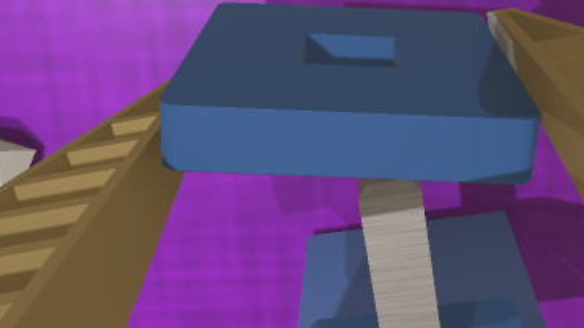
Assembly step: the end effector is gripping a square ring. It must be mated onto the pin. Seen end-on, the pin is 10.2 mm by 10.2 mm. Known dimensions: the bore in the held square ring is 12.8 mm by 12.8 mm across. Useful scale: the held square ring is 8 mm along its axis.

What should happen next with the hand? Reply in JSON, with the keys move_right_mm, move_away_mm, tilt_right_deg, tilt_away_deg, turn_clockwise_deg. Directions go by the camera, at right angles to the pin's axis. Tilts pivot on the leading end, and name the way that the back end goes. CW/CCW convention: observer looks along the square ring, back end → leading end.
{"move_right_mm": 4.3, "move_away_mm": 14.6, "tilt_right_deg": -11, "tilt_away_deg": 1, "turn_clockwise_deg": 1}
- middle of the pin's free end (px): (387, 171)
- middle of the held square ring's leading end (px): (347, 105)
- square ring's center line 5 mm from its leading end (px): (349, 71)
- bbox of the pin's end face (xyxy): [365, 158, 409, 184]
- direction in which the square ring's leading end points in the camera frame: [-0.05, 0.95, 0.31]
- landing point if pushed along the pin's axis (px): (366, 221)
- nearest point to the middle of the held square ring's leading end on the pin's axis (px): (371, 66)
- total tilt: 11°
